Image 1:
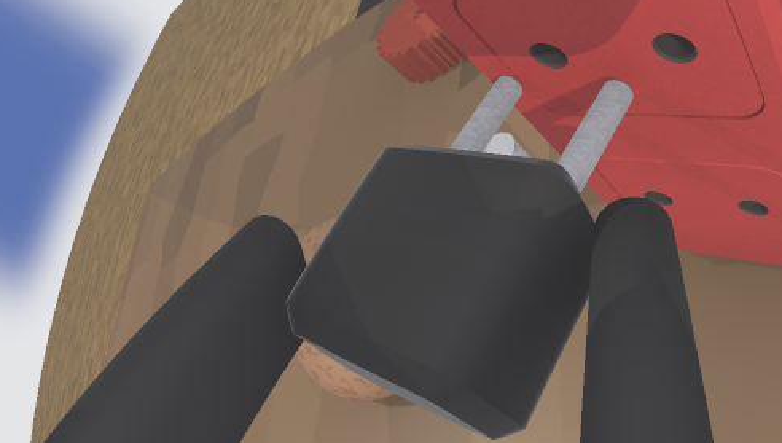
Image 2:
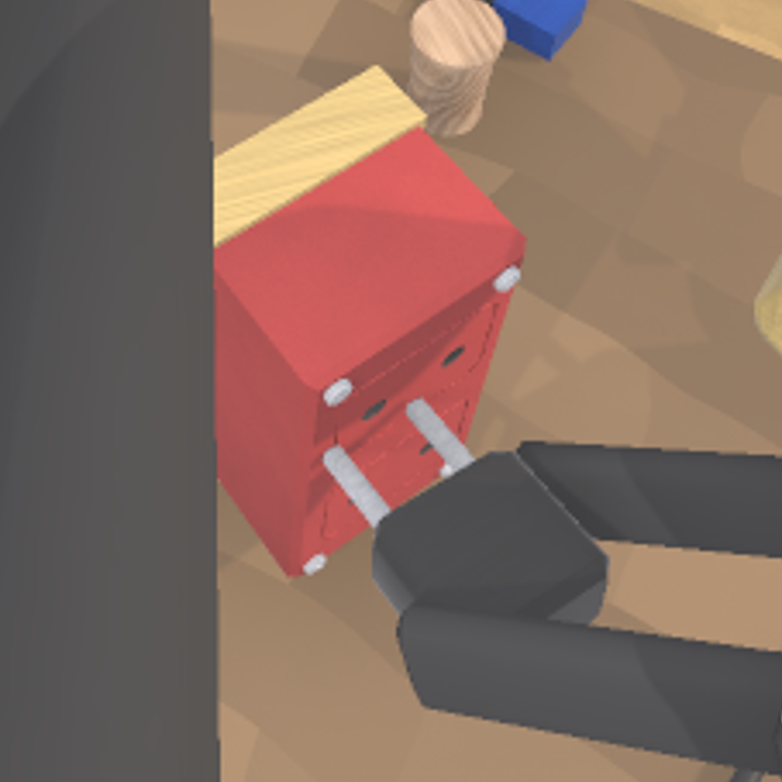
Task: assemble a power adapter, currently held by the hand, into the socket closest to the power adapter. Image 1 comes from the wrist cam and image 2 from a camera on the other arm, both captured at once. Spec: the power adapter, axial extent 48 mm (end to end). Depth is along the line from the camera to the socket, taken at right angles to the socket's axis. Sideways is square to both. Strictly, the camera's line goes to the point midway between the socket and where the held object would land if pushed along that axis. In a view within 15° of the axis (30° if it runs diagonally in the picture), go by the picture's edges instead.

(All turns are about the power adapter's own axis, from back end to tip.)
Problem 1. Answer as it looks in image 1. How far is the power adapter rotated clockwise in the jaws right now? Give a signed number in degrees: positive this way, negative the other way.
-18
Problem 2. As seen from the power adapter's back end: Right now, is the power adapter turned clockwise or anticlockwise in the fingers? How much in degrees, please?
18° anticlockwise
